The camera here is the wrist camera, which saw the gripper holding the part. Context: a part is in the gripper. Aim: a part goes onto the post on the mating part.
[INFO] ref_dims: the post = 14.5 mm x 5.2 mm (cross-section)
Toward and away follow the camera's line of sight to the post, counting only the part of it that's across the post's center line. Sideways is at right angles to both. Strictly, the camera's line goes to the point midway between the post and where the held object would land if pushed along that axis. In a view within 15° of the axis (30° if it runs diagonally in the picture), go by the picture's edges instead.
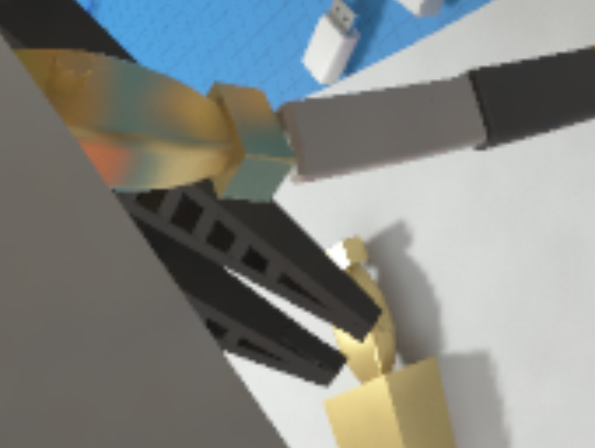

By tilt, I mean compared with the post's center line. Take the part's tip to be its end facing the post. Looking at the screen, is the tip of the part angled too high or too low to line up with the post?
Too low
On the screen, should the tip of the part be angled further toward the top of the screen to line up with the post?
Yes
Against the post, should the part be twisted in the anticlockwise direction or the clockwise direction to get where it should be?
clockwise
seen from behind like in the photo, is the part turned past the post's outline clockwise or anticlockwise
anticlockwise
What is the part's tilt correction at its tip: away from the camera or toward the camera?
The tip needs 3.1° away from the camera.
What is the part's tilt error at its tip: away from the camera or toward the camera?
The tip is off by 3.1° toward the camera.
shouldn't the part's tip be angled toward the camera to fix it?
no
